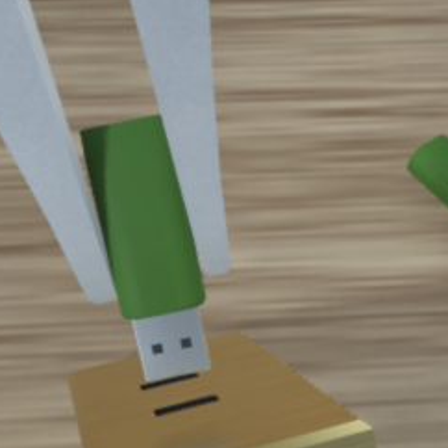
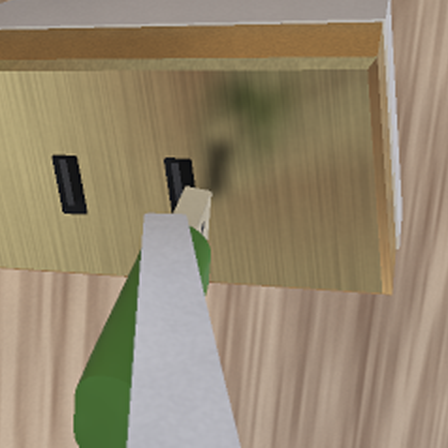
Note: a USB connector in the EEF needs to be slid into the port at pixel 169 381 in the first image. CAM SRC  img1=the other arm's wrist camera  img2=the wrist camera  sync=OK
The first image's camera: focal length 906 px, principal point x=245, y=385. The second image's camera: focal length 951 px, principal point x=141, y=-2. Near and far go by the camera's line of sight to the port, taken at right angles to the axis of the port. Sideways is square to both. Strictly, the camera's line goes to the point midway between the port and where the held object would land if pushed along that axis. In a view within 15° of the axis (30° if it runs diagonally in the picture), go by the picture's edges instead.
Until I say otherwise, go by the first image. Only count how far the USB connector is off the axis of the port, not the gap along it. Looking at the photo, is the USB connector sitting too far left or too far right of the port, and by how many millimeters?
Too far right, 2 mm

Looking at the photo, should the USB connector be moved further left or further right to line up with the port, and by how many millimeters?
Further left, 2 mm

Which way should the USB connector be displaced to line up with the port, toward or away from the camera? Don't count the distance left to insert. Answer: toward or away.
away
